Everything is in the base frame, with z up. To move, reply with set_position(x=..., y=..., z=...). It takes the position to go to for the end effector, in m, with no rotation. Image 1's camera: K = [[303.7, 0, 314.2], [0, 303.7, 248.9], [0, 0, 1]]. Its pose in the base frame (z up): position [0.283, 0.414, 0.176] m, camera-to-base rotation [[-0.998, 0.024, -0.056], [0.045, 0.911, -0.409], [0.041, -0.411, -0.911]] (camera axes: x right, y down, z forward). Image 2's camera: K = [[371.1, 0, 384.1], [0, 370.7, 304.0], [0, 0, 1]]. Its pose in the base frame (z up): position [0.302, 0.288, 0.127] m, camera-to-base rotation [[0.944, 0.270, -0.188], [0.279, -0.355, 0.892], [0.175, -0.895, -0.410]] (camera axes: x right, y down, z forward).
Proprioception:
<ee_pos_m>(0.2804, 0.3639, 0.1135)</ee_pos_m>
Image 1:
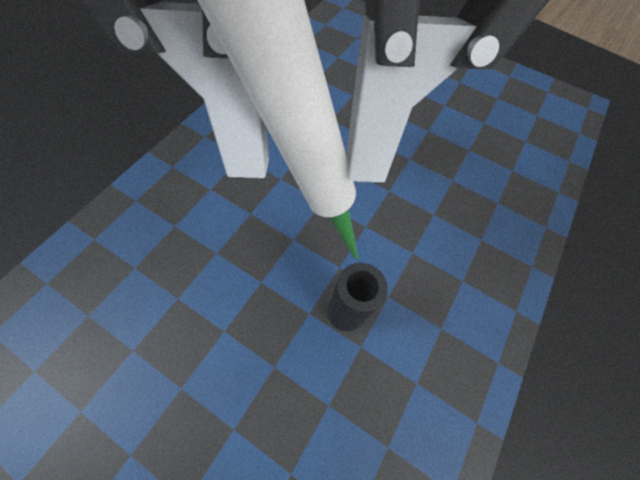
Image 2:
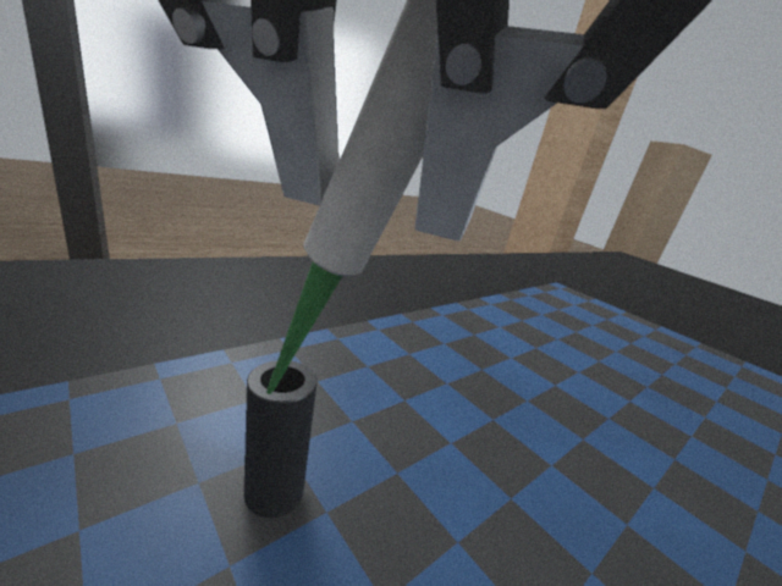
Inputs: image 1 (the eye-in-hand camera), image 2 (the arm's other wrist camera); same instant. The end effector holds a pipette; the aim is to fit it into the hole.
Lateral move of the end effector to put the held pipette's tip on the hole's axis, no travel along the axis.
set_position(x=0.2783, y=0.3755, z=0.1135)
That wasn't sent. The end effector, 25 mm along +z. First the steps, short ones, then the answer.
Now at (0.2804, 0.3639, 0.1135)
Move by (0.0000, 0.0000, 0.0250)
x: 0.2804 + 0.0000 = 0.2804
y: 0.3639 + 0.0000 = 0.3639
z: 0.1135 + 0.0250 = 0.1385
Answer: set_position(x=0.2804, y=0.3639, z=0.1385)
